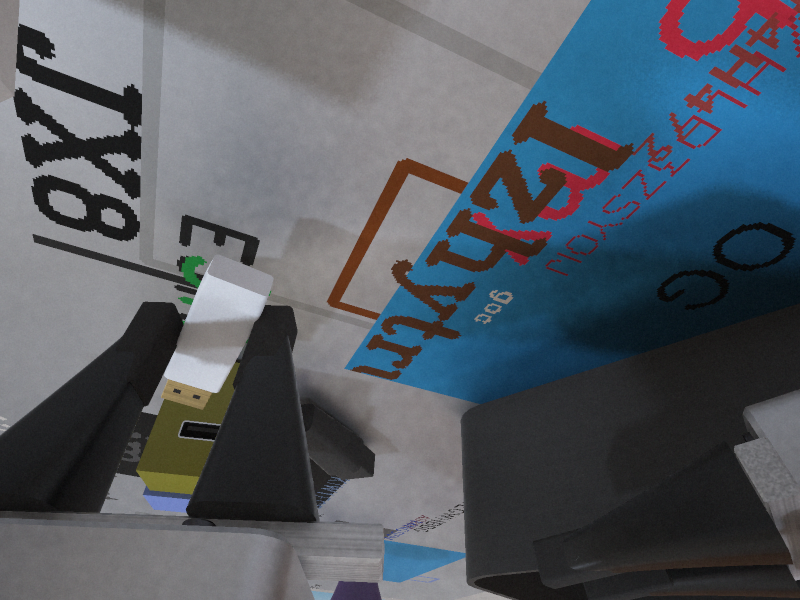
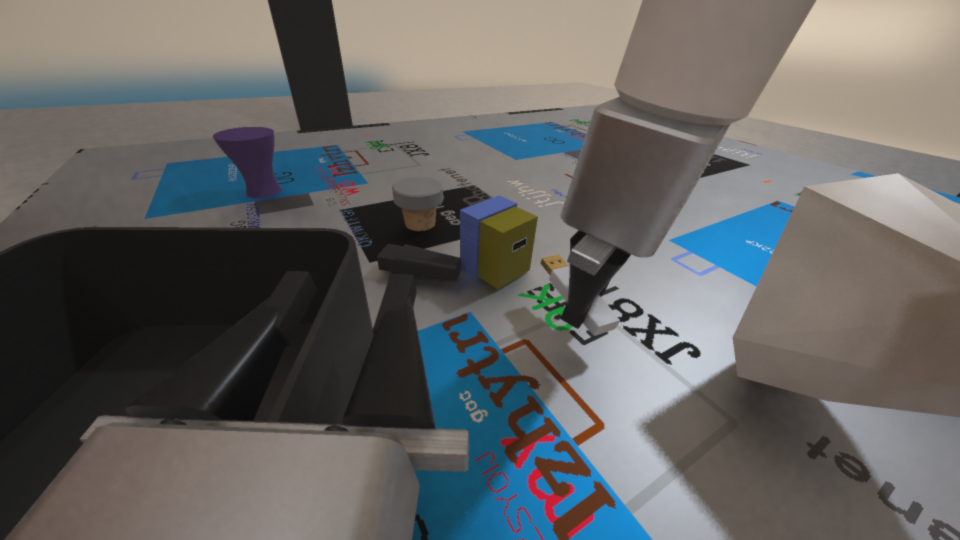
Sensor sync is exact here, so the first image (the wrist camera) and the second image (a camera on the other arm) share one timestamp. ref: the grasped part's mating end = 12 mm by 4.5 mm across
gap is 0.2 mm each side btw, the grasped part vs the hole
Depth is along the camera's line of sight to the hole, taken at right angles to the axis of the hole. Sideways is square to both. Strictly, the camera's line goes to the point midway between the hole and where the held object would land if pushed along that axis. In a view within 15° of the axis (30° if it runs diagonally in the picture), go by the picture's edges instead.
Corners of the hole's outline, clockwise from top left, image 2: [513, 244], [526, 237], [525, 244], [512, 251]
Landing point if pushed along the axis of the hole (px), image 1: [196, 429]
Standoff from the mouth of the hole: 0.022 m
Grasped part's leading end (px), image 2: [549, 258]
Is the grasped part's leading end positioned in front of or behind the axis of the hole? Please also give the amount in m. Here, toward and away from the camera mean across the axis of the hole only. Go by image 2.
0.002 m behind
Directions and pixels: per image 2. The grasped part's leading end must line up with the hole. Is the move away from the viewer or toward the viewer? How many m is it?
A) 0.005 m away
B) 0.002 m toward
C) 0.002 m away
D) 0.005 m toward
B
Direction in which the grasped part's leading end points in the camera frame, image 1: [-0.50, 0.63, 0.59]
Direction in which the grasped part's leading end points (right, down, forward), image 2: [-0.39, -0.65, 0.65]
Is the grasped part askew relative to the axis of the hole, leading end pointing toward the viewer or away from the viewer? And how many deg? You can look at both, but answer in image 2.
12 degrees away
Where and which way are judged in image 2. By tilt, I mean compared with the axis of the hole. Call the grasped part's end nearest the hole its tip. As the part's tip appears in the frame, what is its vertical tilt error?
Tip tilted up
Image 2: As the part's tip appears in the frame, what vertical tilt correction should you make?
Tip tilted down
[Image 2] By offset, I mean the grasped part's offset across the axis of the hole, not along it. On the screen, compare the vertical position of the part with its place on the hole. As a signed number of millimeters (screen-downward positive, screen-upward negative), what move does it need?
+1 mm
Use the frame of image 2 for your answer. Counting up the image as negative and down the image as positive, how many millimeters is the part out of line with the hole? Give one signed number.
-1 mm
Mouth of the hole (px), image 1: [201, 431]
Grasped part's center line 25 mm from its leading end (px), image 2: [573, 288]
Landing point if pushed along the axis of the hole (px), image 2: [521, 244]
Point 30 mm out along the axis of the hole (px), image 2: [559, 265]
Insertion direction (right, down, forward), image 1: [-0.17, 0.62, 0.76]
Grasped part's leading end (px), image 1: [184, 397]
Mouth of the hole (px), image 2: [519, 244]
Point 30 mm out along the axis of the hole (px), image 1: [185, 385]
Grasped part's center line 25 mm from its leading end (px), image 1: [207, 348]
